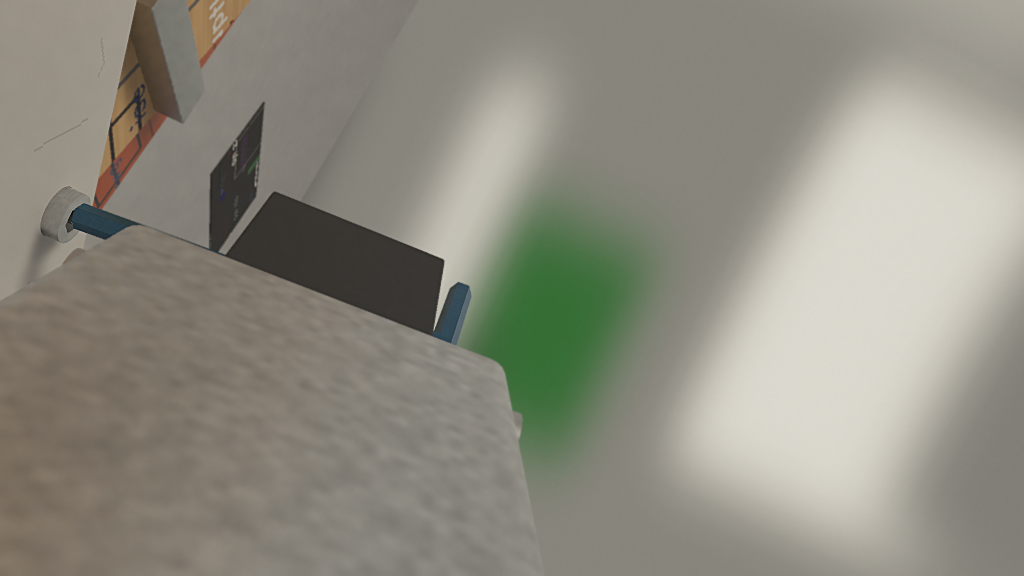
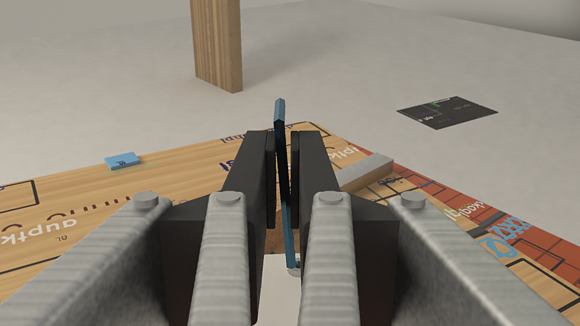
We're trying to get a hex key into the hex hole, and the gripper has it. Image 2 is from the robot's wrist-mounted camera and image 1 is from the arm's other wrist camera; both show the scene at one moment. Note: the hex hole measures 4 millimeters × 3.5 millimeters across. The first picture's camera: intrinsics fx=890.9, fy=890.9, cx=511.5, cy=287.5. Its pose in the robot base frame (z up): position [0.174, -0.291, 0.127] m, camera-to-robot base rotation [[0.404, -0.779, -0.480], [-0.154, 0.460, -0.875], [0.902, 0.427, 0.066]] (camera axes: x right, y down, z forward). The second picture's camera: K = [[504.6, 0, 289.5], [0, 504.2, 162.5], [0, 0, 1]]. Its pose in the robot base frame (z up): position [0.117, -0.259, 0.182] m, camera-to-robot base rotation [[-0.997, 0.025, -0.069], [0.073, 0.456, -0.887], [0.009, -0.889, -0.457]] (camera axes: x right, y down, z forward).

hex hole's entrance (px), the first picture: (74, 219)
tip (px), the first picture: (77, 215)
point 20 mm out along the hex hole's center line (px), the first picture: (219, 286)
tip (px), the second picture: (291, 266)
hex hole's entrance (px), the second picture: (298, 264)
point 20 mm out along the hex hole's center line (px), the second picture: (299, 211)
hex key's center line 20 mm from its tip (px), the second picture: (286, 211)
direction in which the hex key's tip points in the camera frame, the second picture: [0.07, 0.90, 0.42]
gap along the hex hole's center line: 1 mm
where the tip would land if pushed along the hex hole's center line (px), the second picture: (291, 269)
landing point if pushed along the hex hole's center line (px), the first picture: (66, 210)

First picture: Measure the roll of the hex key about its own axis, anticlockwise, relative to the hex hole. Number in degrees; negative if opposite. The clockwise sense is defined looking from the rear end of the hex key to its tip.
-4

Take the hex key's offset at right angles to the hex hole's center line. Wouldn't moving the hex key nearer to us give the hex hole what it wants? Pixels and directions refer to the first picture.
No

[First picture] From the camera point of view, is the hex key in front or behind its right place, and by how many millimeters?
In front, 3 mm

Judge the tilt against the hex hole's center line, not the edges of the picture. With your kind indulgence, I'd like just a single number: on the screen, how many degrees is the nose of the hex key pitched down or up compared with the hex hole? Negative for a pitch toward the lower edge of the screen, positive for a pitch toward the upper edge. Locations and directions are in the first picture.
-5°

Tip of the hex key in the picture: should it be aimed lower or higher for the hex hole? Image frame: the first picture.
higher

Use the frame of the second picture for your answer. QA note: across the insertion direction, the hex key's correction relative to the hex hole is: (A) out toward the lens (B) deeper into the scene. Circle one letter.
B

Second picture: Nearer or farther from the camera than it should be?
nearer
